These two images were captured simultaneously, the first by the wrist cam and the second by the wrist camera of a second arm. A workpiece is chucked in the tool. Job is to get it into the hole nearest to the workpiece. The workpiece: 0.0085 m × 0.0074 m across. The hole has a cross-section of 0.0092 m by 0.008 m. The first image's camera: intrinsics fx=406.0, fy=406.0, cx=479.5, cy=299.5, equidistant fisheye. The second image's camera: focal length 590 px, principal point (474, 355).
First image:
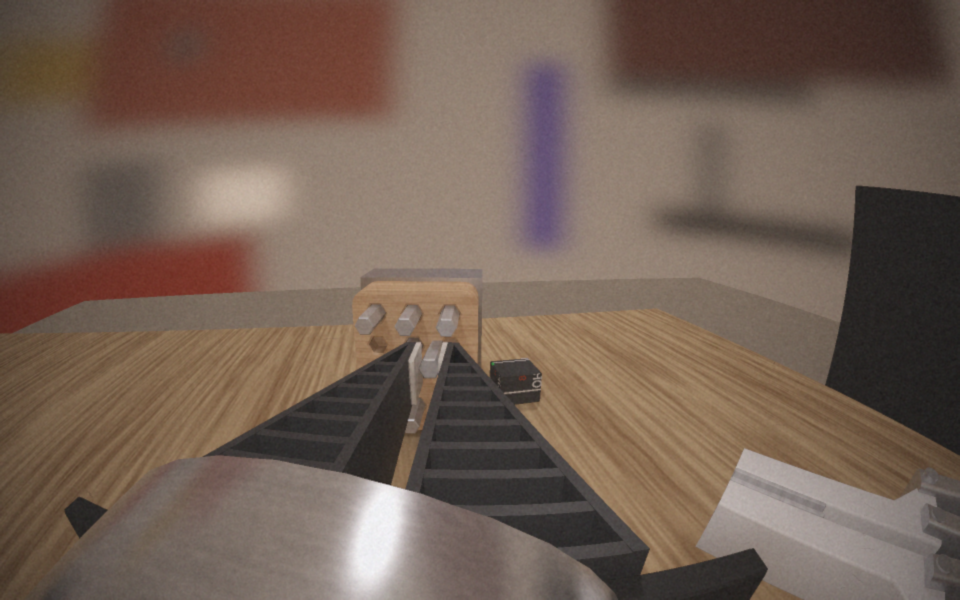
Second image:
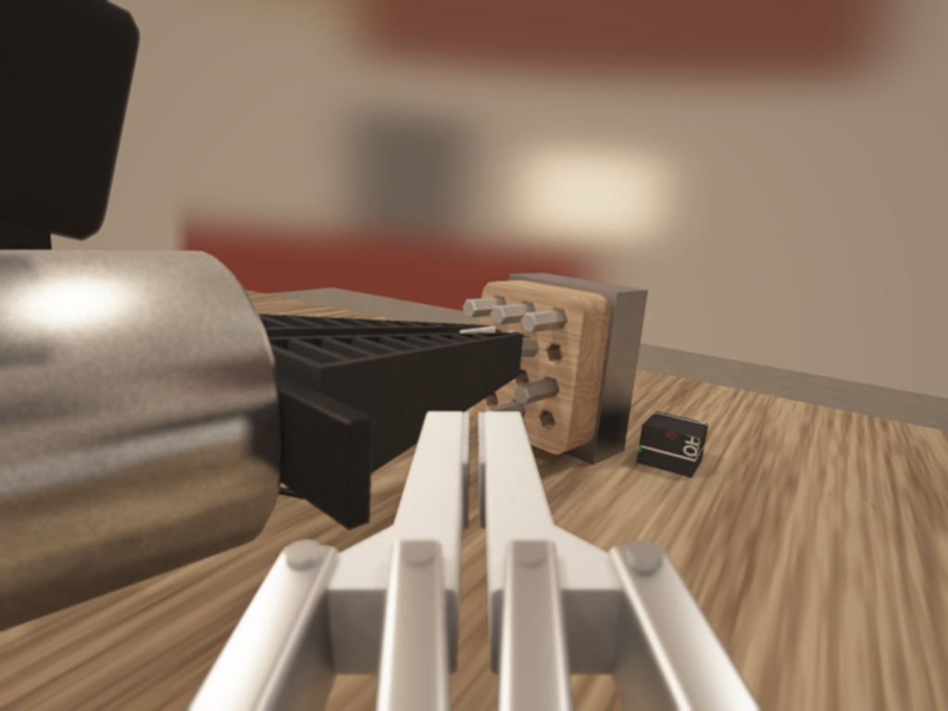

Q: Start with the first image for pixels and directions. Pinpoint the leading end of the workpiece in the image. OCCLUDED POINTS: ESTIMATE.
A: (437, 348)

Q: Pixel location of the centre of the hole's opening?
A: (450, 347)

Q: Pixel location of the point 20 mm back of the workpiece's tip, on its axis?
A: (432, 361)

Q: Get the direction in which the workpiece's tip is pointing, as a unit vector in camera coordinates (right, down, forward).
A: [0.00, -0.13, 0.99]

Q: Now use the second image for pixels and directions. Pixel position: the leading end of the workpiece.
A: (532, 347)

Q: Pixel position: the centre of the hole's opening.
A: (553, 353)

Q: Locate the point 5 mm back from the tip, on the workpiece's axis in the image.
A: (525, 347)

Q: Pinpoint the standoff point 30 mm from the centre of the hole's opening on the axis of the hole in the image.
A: (508, 362)

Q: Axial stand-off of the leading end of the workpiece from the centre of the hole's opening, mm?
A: 10 mm

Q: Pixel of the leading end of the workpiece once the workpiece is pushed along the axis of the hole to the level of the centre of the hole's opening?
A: (545, 345)

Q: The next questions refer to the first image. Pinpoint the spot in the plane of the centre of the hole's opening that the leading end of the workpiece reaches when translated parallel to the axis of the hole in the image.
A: (439, 341)

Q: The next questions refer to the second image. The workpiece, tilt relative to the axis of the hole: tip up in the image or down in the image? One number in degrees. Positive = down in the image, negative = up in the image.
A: 6

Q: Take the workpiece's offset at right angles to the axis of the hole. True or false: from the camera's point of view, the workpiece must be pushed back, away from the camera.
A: False

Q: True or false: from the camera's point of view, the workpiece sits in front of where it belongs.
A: False

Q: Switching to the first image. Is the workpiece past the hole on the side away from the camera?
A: No

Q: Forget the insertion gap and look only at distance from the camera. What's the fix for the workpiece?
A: Move it away from the camera.
